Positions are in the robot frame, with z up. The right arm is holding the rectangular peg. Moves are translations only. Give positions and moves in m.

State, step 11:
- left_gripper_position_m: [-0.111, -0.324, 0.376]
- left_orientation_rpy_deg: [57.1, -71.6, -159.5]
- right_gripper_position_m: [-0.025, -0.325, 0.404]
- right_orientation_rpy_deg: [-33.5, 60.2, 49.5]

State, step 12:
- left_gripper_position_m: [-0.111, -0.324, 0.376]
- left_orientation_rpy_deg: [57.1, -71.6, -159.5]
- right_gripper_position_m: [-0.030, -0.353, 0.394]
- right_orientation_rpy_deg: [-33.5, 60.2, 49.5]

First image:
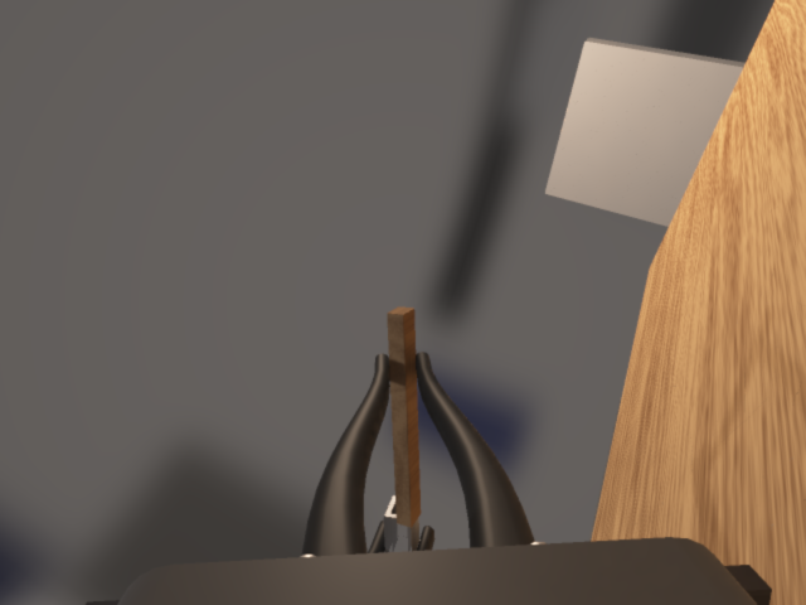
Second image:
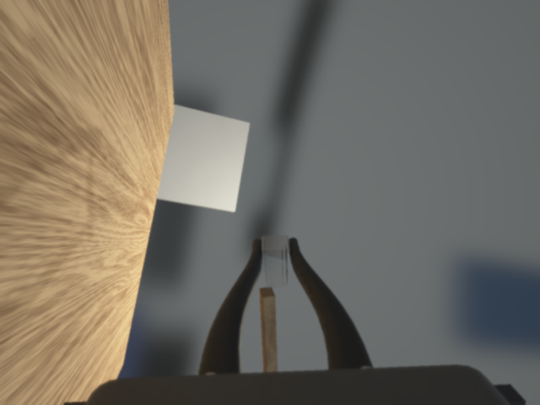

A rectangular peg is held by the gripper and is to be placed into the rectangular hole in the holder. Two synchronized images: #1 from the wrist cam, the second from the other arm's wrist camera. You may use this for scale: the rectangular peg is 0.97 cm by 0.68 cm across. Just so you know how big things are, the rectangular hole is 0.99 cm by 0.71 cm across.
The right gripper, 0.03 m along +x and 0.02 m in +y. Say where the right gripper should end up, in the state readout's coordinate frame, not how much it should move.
[0.000, -0.333, 0.394]
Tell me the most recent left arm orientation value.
[57.1, -71.6, -159.5]
